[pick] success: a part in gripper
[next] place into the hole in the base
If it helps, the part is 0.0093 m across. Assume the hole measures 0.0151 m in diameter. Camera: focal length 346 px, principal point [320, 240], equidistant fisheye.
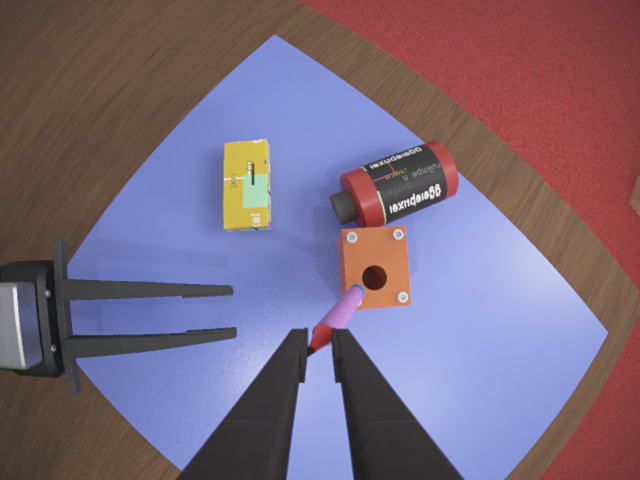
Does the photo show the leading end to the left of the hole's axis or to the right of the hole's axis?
left

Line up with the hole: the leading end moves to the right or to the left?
right
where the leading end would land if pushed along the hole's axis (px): [355, 291]

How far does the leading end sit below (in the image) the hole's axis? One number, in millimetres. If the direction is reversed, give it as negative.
8
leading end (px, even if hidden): [357, 291]
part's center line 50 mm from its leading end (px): [336, 319]

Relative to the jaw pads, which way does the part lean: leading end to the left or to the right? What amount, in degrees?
right, 16°
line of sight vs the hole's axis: 9°

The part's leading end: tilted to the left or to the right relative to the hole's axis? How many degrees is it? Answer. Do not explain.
right, 16°
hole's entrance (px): [374, 277]

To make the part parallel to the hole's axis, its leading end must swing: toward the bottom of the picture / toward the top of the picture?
down

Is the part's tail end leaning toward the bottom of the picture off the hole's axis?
yes
